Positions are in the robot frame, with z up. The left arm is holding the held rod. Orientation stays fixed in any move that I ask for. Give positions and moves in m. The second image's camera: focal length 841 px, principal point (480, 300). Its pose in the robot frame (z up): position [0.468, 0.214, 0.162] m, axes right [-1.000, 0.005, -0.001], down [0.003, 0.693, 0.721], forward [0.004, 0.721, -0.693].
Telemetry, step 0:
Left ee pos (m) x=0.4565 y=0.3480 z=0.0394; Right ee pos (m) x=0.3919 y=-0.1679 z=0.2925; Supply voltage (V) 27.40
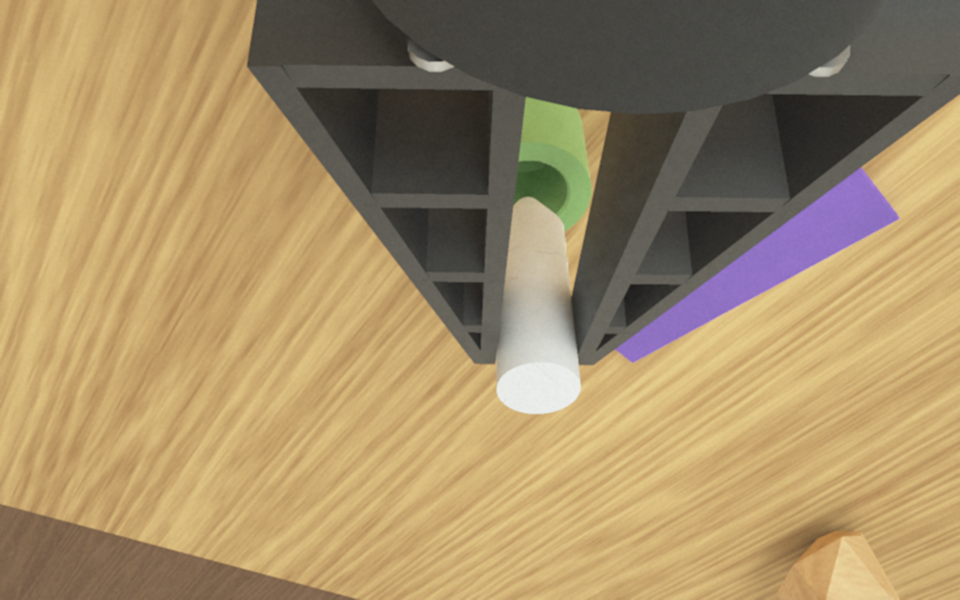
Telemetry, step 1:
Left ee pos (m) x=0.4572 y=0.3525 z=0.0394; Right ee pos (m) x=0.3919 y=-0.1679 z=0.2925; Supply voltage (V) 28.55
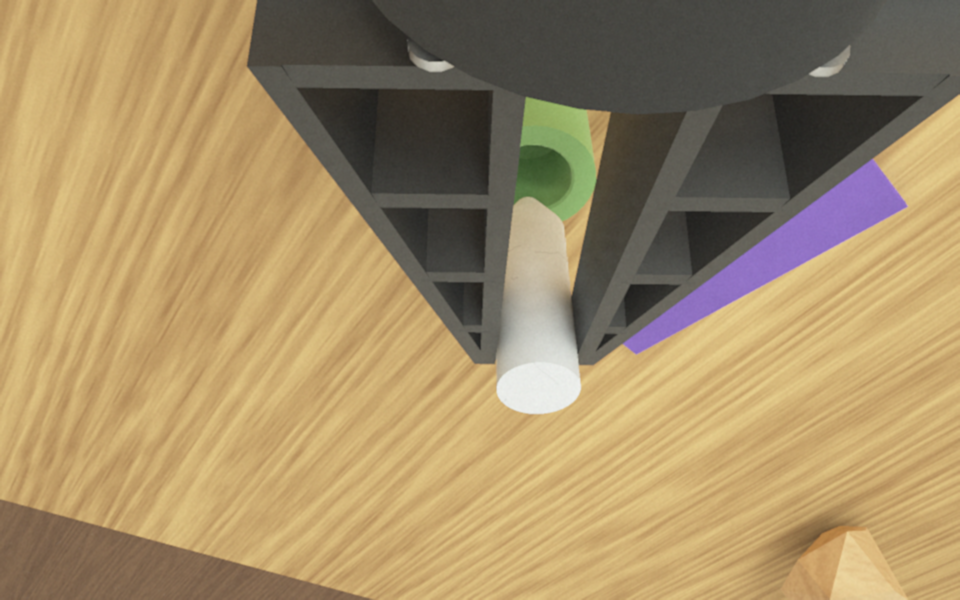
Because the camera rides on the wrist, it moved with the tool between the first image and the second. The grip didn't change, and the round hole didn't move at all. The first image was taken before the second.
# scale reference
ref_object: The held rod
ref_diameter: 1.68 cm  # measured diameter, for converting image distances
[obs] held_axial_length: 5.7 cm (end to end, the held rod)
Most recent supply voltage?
28.55 V

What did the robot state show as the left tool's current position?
x=0.4572 y=0.3525 z=0.0394

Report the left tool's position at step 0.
x=0.4565 y=0.3480 z=0.0394
